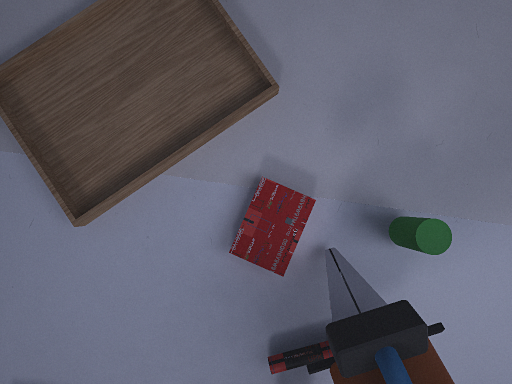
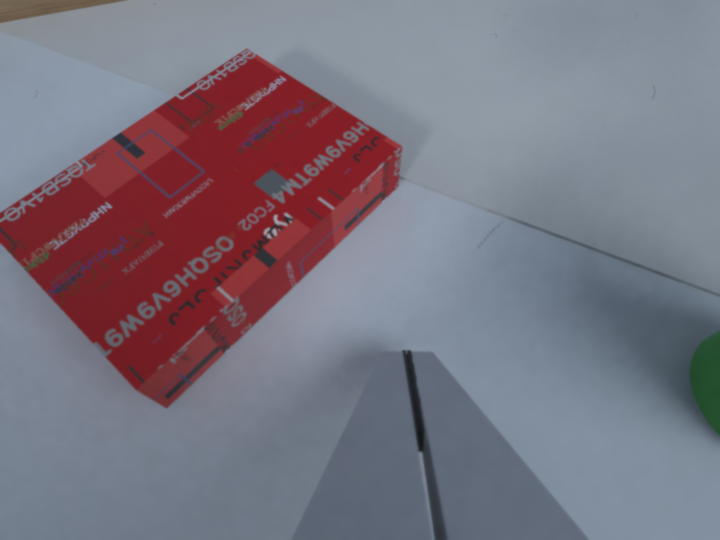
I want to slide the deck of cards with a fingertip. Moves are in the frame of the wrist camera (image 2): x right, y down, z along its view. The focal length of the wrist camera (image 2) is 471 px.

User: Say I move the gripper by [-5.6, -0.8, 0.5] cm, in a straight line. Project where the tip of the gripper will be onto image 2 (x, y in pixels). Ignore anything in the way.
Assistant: [165, 320]

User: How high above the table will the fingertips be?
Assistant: 0.6 cm

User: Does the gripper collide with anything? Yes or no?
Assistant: Yes
